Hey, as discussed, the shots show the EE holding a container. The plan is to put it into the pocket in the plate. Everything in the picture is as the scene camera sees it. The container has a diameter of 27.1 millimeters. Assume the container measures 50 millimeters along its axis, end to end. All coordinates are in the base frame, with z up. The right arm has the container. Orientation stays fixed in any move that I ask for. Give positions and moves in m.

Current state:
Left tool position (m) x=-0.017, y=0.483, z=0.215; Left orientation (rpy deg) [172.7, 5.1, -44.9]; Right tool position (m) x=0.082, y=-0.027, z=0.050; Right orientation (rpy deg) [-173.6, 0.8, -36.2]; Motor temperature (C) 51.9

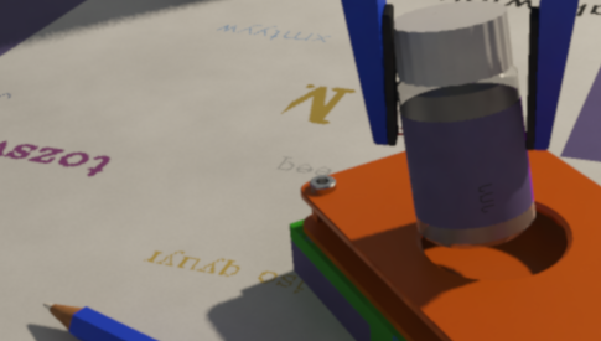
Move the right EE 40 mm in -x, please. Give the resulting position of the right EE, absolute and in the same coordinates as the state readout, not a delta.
x=0.042, y=-0.027, z=0.050

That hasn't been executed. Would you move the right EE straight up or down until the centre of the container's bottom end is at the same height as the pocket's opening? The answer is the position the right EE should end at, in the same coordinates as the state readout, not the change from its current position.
x=0.082, y=-0.027, z=0.047
